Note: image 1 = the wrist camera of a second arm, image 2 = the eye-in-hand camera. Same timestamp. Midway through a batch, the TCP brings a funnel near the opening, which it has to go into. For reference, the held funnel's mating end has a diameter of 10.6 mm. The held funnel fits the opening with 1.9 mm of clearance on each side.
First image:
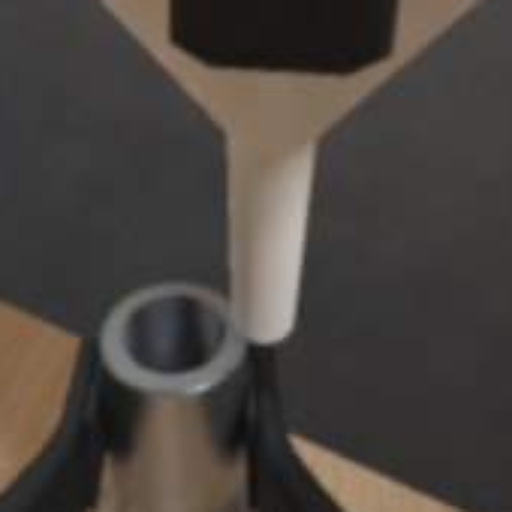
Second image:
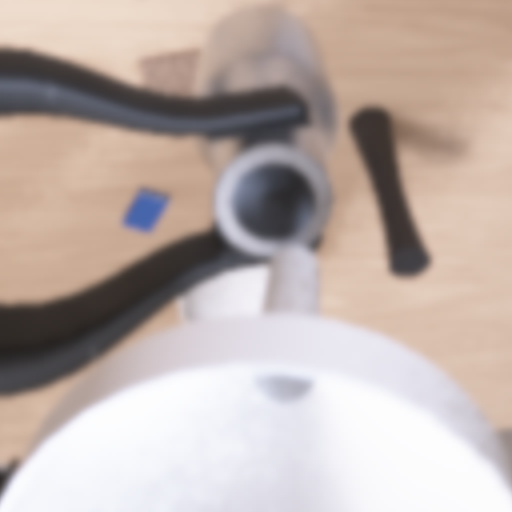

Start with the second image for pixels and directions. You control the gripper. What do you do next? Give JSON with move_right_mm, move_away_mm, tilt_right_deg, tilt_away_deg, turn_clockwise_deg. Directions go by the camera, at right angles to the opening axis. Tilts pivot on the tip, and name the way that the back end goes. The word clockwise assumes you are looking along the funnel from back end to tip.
{"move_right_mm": -2.2, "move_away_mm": -12.3, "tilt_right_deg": 6, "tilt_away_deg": 0, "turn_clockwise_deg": 0}
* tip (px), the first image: (262, 317)
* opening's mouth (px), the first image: (173, 332)
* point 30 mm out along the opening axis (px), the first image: (168, 145)
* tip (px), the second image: (294, 268)
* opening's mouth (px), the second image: (273, 202)
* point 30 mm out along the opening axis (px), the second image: (281, 282)
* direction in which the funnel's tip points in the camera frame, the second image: [-0.03, -0.26, 0.97]
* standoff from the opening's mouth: 0.5 mm
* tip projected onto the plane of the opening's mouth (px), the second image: (293, 267)
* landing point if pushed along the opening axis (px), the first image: (262, 320)
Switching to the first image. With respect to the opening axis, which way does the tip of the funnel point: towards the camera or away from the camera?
away
